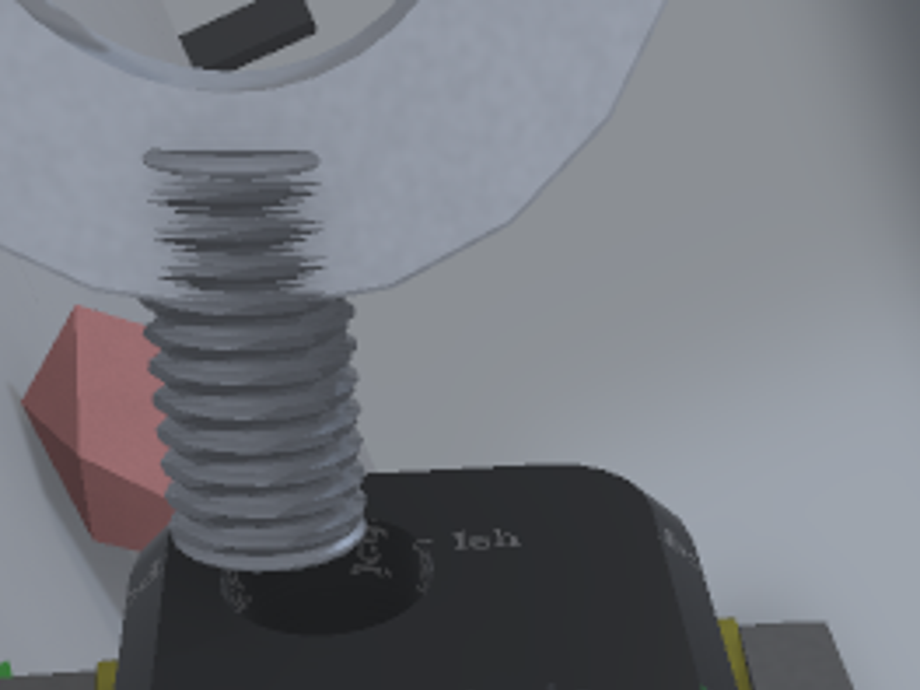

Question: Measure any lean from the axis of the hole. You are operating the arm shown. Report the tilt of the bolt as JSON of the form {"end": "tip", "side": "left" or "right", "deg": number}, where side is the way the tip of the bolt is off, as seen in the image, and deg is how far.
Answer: {"end": "tip", "side": "left", "deg": 3}

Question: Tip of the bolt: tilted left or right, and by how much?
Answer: Left by 3°

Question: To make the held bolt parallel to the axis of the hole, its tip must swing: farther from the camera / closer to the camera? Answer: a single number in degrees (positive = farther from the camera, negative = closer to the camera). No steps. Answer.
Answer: 11

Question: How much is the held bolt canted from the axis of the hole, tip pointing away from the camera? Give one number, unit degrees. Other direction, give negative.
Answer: -11

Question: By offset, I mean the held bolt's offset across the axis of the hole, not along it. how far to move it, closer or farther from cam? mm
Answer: closer, 2 mm

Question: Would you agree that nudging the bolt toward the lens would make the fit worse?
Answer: No
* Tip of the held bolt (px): (270, 535)
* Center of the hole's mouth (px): (327, 572)
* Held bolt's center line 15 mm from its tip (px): (241, 228)
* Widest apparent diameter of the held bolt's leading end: 192 px
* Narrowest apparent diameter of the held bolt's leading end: 72 px
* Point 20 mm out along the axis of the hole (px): (273, 176)
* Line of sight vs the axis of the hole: 56°
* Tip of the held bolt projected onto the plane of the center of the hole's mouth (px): (273, 552)
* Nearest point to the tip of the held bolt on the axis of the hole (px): (325, 556)
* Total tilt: 11°
